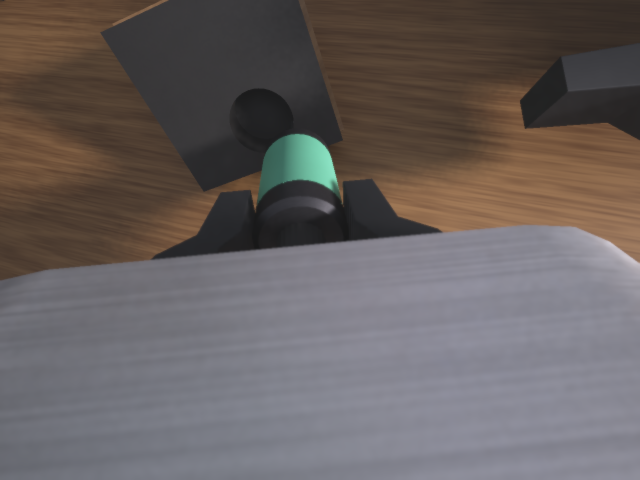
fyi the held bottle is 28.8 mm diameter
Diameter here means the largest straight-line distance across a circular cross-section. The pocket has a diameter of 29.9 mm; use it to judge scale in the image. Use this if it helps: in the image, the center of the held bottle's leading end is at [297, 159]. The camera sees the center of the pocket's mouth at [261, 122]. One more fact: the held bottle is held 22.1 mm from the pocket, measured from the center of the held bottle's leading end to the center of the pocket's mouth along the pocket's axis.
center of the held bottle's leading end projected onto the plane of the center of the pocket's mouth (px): [296, 141]
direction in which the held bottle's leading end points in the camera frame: [-0.07, -0.60, 0.80]
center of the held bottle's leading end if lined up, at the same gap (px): [258, 138]
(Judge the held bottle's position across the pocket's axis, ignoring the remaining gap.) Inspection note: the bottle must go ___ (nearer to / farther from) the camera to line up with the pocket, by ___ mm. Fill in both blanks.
Nearer to, 7.3 mm
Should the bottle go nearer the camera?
Yes
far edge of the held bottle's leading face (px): [294, 185]
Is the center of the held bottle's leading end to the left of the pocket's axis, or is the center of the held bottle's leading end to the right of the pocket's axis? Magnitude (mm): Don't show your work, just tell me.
17.1 mm right
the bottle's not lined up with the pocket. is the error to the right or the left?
to the right
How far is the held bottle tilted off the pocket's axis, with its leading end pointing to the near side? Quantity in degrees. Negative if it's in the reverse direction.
0
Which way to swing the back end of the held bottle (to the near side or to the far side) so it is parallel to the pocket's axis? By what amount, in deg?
0°
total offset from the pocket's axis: 18.6 mm
